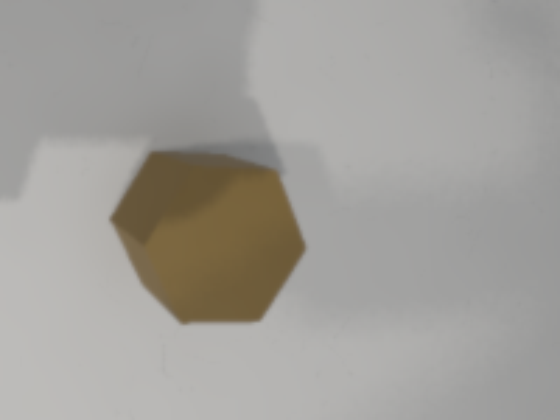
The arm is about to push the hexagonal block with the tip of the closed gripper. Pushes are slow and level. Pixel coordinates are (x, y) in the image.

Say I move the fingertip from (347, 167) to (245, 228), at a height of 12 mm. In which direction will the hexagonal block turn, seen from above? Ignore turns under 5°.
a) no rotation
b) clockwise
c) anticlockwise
b

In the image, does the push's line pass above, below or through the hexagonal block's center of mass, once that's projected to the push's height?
Below it

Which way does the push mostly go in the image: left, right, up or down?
left
